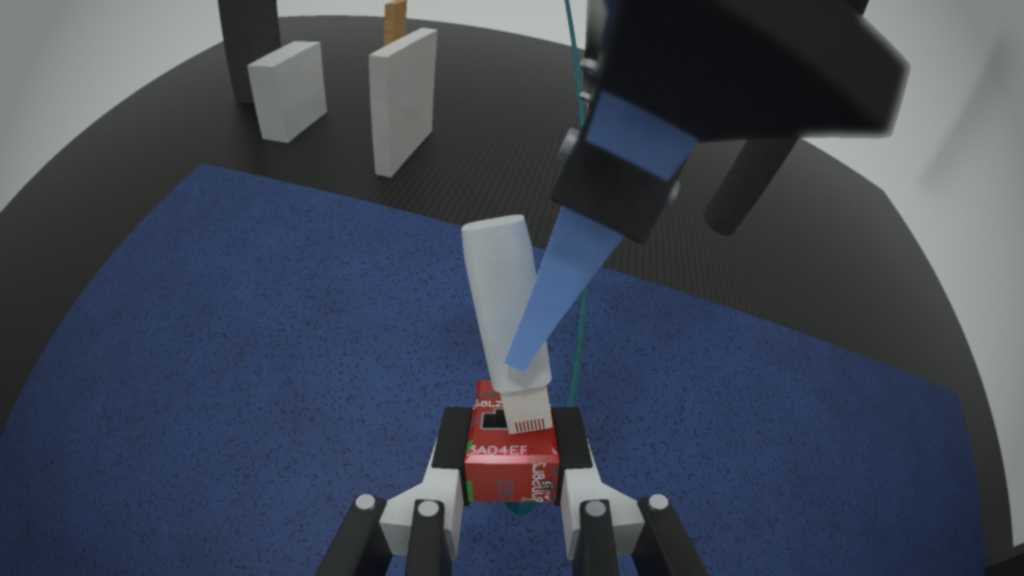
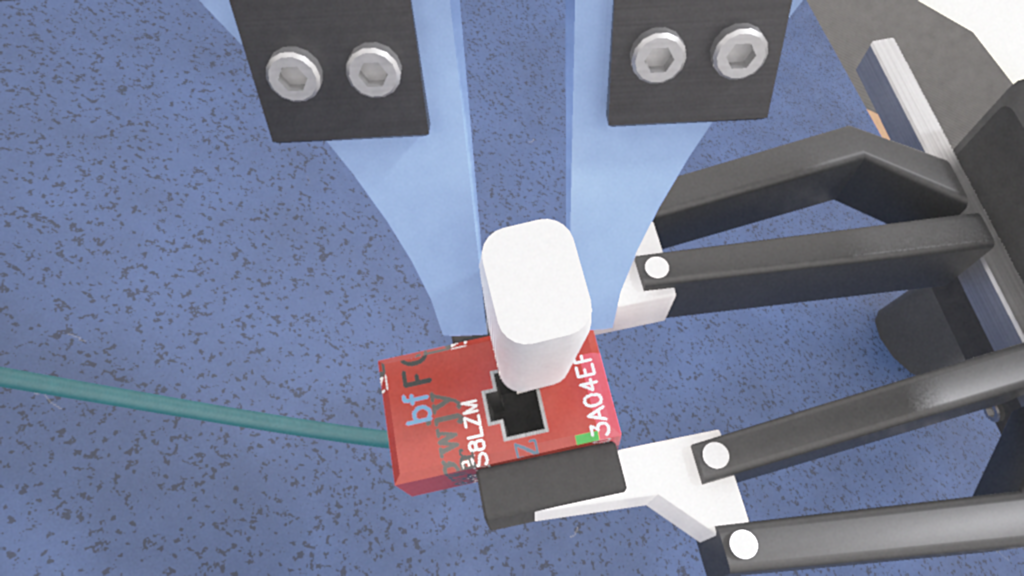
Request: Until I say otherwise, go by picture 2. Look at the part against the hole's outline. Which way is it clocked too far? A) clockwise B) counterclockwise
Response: B

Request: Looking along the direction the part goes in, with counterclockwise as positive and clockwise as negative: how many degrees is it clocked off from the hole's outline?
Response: 2°

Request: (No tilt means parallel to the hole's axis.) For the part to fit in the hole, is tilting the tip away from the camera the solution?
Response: No

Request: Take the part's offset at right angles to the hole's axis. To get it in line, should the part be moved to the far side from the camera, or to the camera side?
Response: To the camera side, 7.0 mm.

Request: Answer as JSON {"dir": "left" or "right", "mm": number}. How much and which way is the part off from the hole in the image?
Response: {"dir": "right", "mm": 3.3}

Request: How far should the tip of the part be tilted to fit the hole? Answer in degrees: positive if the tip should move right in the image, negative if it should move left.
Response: +3°

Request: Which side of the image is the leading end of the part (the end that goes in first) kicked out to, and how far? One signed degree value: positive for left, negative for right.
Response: 3°

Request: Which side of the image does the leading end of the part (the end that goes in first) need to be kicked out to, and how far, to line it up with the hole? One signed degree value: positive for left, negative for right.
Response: -3°
